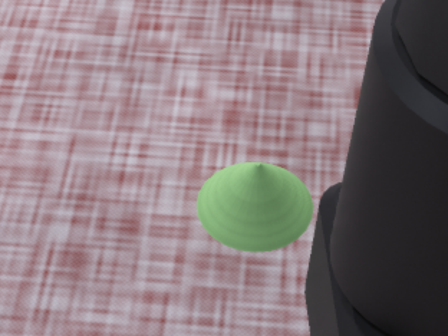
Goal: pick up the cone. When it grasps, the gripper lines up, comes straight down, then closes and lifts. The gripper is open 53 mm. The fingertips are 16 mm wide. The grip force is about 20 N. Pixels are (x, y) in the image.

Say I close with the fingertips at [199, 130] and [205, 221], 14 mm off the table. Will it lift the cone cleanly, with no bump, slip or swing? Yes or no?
No
